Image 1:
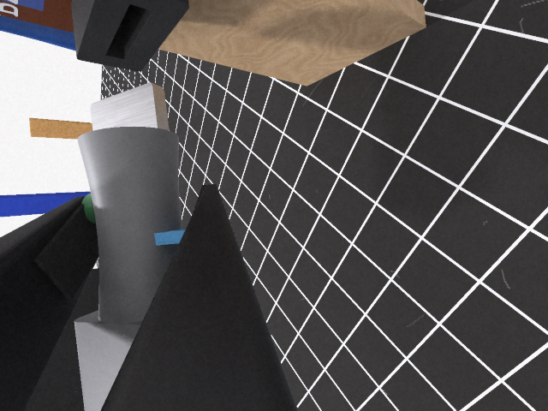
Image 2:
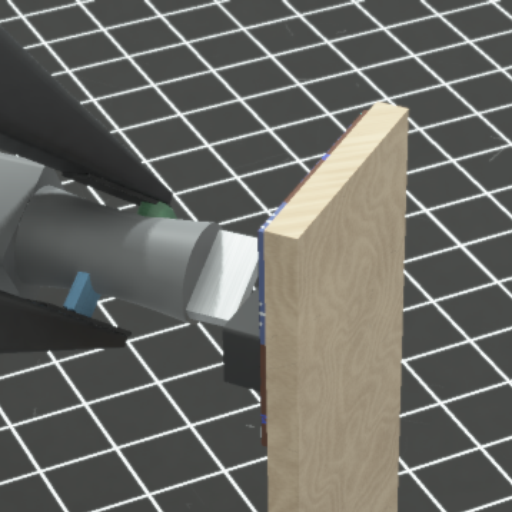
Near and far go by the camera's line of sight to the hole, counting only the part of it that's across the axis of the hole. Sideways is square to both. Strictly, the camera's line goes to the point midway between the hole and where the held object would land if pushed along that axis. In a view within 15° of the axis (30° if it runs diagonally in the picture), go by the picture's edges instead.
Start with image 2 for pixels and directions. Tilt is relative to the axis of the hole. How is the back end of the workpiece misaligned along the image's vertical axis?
Tilted down
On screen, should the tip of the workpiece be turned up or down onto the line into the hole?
down
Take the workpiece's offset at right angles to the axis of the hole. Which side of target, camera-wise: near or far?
Far.
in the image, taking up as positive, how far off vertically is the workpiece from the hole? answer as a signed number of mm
+6 mm
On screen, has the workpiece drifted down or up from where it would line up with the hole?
Up
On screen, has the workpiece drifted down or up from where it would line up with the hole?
Up
